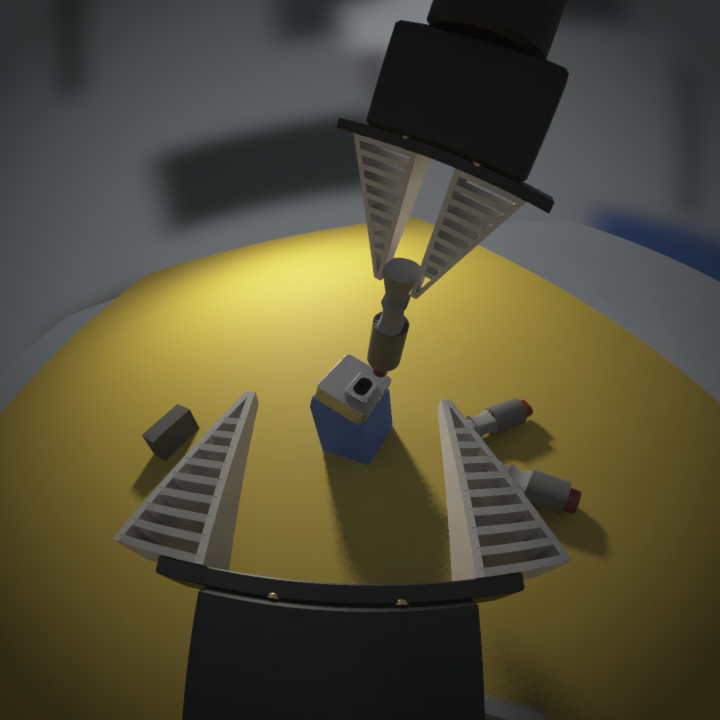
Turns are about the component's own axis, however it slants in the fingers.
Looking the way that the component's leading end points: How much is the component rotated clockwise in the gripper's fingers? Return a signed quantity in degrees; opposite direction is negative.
-12
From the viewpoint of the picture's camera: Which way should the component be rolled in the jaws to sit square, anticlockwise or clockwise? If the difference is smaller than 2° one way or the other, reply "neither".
clockwise
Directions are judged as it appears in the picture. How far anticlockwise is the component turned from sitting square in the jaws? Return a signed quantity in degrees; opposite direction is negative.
12
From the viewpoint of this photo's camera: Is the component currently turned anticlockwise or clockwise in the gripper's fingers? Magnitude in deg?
anticlockwise, 12°
